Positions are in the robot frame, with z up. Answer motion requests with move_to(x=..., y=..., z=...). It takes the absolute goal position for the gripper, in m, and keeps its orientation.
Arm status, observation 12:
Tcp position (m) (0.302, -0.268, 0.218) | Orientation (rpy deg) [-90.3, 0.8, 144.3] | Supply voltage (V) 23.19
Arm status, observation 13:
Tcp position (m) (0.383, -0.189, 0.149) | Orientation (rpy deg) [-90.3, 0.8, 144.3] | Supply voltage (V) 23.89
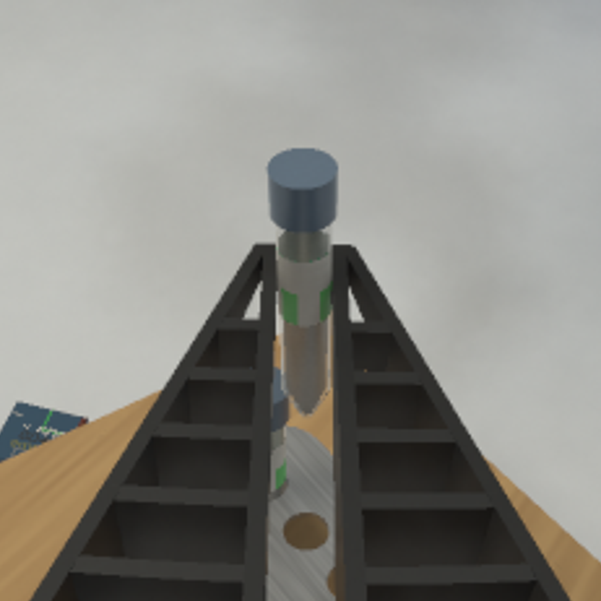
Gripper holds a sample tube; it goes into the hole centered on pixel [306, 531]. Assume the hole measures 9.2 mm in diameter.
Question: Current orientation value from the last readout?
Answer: [-90.3, 0.8, 144.3]
